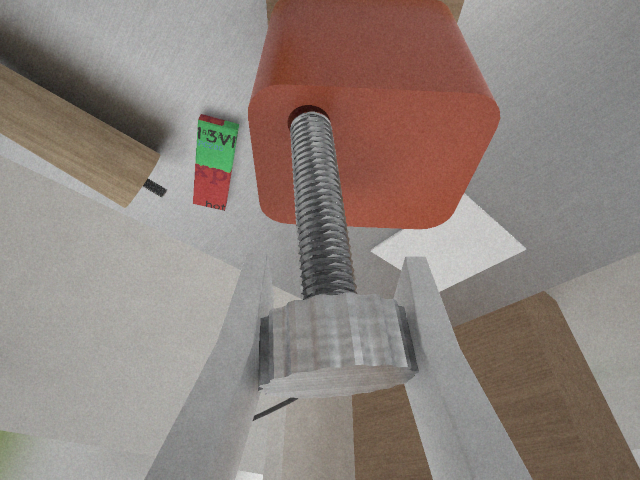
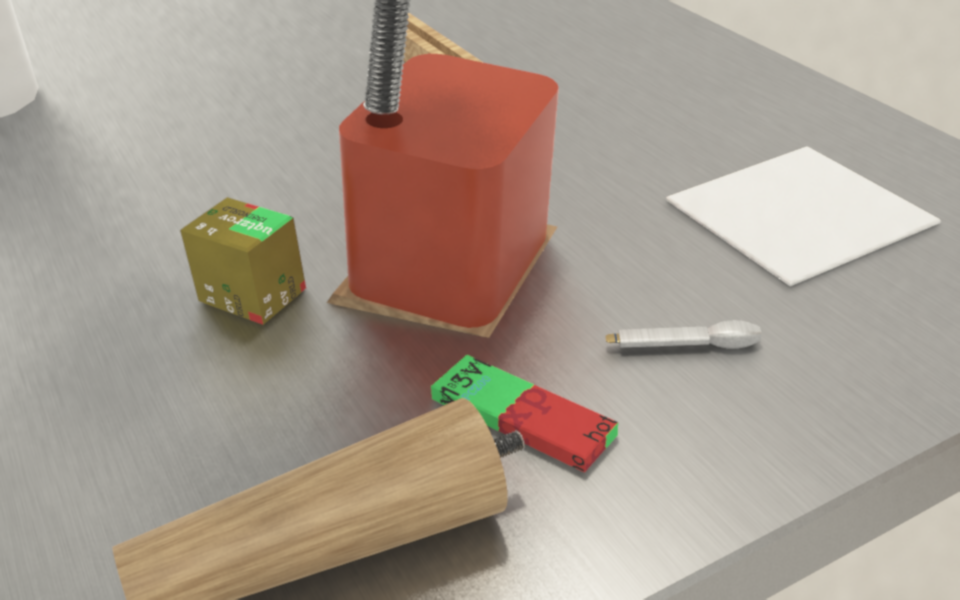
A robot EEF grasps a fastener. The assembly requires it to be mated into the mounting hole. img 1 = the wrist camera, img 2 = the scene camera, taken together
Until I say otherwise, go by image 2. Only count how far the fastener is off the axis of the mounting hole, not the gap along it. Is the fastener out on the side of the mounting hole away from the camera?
Yes

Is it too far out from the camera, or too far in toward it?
Too far out from the camera, 1.2 mm.

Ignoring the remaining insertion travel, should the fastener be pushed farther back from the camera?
No.

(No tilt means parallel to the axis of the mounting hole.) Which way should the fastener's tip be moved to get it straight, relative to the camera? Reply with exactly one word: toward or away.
away

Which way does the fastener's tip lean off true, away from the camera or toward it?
Toward

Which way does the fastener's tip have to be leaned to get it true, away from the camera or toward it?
Away

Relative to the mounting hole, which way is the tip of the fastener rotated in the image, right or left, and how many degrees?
Left, 7 degrees

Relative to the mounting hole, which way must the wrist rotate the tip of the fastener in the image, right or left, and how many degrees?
Right, 7 degrees

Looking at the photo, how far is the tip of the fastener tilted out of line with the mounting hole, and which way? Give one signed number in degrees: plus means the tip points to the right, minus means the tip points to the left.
-7°

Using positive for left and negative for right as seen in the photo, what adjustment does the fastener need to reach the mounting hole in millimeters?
-1.0 mm

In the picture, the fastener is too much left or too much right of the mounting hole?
Too much left
